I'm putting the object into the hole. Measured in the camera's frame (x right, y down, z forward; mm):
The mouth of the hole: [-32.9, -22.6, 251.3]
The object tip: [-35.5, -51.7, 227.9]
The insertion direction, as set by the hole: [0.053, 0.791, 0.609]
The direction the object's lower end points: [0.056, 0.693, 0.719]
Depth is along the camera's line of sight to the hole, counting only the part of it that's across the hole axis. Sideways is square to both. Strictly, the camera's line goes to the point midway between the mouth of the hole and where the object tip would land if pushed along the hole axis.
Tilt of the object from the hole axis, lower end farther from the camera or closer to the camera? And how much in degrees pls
farther, 8 degrees

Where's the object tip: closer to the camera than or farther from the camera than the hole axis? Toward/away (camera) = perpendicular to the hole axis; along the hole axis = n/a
closer

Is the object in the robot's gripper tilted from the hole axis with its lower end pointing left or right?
right

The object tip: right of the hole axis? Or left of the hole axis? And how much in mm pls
left, 1 mm
